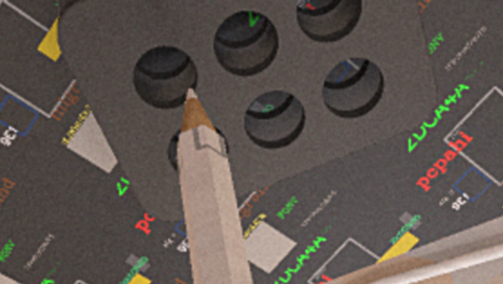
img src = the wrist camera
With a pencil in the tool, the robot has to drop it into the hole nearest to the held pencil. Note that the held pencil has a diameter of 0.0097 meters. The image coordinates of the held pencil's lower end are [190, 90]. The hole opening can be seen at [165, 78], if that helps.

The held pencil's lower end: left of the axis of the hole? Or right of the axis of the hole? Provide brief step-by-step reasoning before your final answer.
Leading end at [190, 90], hole at [165, 78]
Gap along the axis ≈ 9.9 mm
Pushed straight in, it lands at [186, 70]
Its miss has a component of 22.2 px right
Scale that way ≈ 4.68 px/mm
Offset = 22.2 / 4.68 = 4.7 mm
Final answer: Right
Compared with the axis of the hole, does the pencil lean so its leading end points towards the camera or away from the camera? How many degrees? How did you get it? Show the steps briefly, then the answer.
If it were straight, the pencil would be seen about 25° from end-on
It's seen about 28° from end-on
Its tail end leans 28 - 25 = 3° away from the camera, so its leading end points towards the camera
Final answer: 3° towards
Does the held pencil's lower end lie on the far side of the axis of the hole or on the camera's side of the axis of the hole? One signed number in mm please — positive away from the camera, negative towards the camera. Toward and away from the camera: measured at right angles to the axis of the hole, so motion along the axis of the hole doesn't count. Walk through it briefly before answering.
Leading end at [190, 90], hole at [165, 78]
Gap along the axis ≈ 9.9 mm
Pushed straight in, it lands at [186, 70]
Its miss has a component of 4.3 px towards the camera
Scale that way ≈ 4.58 px/mm
Offset = 4.3 / 4.58 = 0.9 mm
Final answer: -0.9
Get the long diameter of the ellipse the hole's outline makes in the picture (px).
65
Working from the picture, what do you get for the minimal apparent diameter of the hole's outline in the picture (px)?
63
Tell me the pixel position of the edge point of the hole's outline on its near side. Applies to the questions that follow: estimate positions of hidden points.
[159, 46]
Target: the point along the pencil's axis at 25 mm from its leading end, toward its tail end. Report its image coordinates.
[201, 156]
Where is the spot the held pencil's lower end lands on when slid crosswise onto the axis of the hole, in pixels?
[168, 98]
